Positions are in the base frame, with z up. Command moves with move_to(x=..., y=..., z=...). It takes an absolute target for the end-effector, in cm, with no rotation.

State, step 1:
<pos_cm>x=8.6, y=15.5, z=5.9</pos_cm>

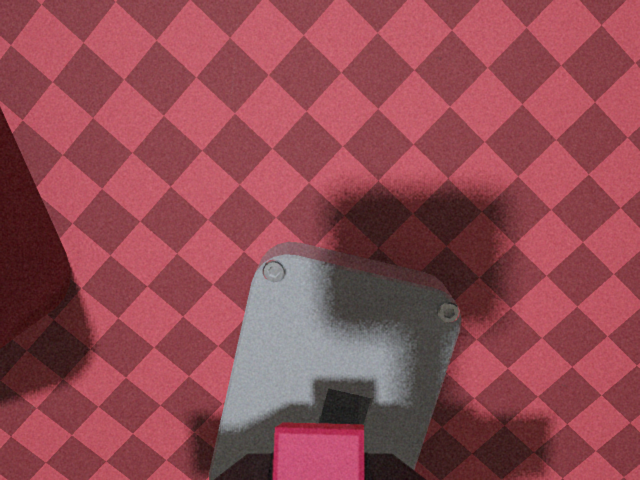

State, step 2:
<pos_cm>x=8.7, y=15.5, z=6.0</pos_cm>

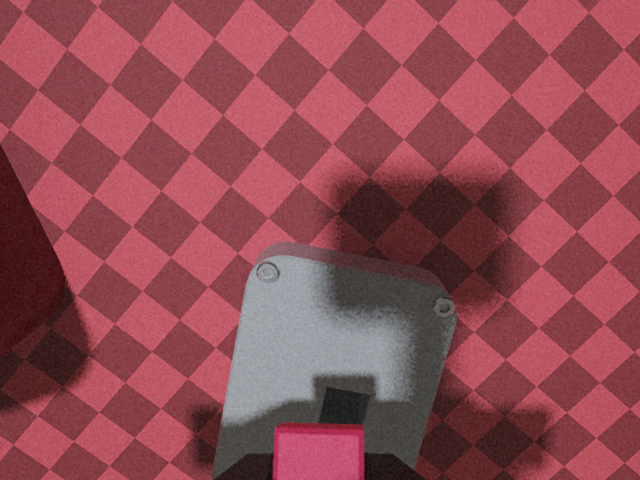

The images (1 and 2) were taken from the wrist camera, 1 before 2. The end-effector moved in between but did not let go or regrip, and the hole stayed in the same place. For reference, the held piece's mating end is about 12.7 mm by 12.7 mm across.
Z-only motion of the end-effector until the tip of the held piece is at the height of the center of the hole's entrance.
move_to(x=8.7, y=15.5, z=4.0)

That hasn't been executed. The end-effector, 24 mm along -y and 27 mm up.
move_to(x=8.7, y=13.1, z=8.7)
